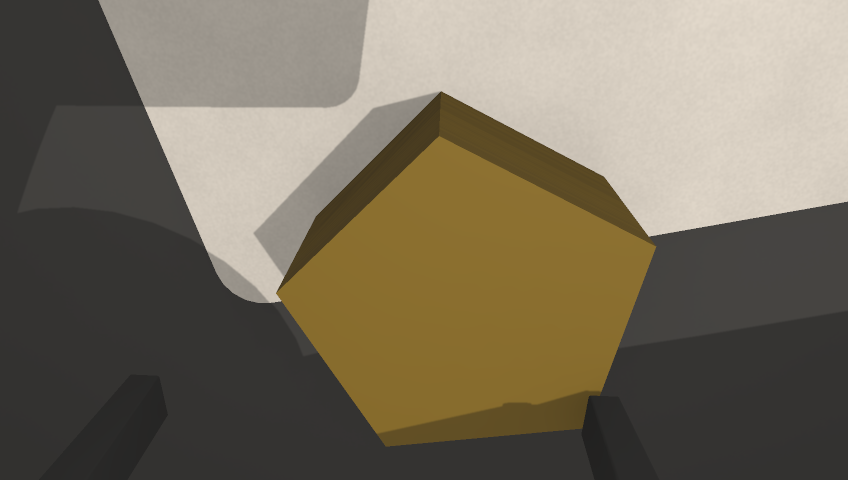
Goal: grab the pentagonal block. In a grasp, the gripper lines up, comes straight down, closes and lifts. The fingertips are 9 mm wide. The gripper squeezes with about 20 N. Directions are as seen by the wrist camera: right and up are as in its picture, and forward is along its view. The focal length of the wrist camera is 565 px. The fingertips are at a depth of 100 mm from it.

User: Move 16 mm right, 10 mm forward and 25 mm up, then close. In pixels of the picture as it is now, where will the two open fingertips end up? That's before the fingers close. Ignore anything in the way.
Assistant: (268, 256) and (654, 271)

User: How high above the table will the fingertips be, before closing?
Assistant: 13 mm

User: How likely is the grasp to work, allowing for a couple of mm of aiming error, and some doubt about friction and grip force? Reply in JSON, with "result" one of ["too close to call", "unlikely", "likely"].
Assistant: {"result": "likely"}
